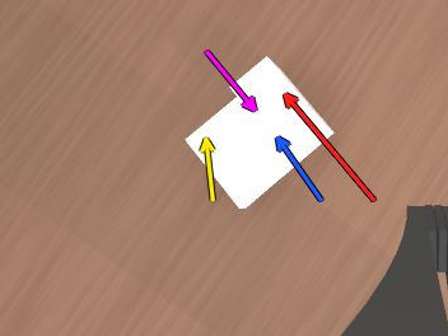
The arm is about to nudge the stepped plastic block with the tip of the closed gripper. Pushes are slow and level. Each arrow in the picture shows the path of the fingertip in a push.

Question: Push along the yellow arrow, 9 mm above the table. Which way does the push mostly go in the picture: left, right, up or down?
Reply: up

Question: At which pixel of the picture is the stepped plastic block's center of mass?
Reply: (268, 126)

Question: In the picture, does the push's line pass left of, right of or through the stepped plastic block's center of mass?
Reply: Left of it

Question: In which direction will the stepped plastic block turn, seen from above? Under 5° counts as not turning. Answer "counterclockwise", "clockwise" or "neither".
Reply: clockwise
